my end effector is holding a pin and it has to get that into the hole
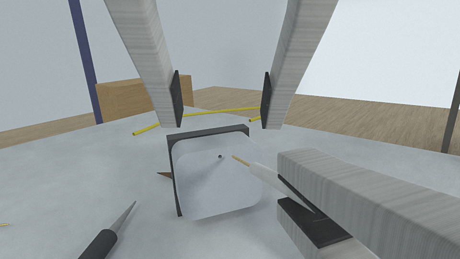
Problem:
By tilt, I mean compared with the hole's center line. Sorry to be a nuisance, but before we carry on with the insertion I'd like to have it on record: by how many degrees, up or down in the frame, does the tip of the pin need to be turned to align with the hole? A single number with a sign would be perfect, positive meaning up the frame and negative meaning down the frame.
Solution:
+12°
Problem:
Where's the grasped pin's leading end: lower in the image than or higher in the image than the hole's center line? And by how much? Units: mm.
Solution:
3.0 mm higher
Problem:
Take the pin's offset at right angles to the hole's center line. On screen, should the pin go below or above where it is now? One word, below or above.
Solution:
below
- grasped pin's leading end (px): x=231, y=155
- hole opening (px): x=219, y=156
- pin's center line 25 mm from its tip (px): x=244, y=162
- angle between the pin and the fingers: 12°
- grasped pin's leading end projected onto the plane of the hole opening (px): x=228, y=152
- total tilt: 12°
